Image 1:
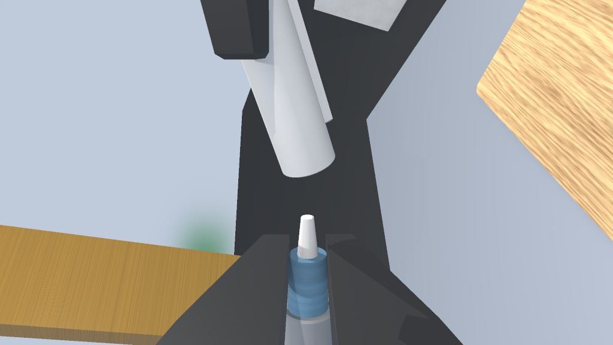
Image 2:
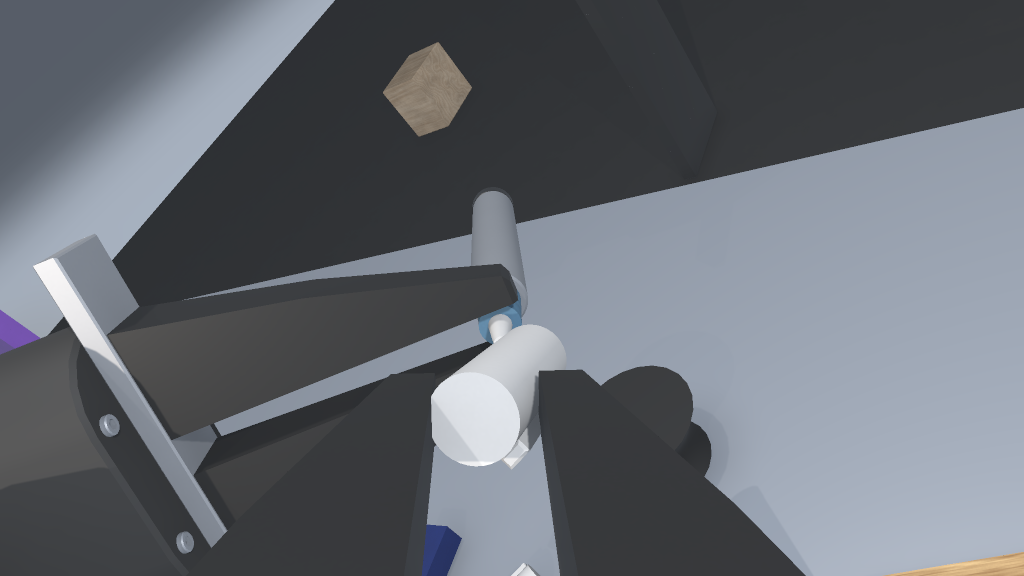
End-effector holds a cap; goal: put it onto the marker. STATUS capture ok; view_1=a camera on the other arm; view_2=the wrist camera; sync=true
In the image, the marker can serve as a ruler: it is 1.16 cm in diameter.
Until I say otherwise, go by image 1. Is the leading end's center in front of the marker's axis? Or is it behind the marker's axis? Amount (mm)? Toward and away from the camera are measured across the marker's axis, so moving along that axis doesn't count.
Behind, 6 mm
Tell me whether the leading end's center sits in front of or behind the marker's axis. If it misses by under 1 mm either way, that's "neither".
Behind
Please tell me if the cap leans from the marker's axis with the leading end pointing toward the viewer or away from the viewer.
Away
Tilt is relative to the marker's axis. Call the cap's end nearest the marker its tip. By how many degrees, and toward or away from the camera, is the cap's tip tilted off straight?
10.2 degrees, away from the camera.
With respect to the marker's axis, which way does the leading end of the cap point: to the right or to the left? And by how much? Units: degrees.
Right, 16.7°
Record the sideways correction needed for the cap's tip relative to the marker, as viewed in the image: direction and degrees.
Left, 16.7°
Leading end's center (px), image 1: [308, 163]
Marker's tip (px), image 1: [307, 217]
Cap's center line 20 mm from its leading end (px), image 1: [285, 96]
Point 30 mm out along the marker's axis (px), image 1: [306, 105]
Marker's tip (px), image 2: [501, 343]
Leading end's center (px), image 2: [531, 359]
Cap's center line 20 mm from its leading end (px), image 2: [509, 381]
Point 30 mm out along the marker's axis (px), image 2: [505, 405]
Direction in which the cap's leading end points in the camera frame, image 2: [0.23, -0.12, 0.97]
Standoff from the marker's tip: 13 mm
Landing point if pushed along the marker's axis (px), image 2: [528, 335]
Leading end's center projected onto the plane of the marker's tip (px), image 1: [309, 208]
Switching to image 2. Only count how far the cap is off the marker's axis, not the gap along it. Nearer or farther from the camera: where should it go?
farther
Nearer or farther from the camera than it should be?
nearer
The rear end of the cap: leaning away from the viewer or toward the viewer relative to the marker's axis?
Toward
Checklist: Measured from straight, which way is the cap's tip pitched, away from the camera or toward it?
The tip is pitched 13.7° away from the camera.
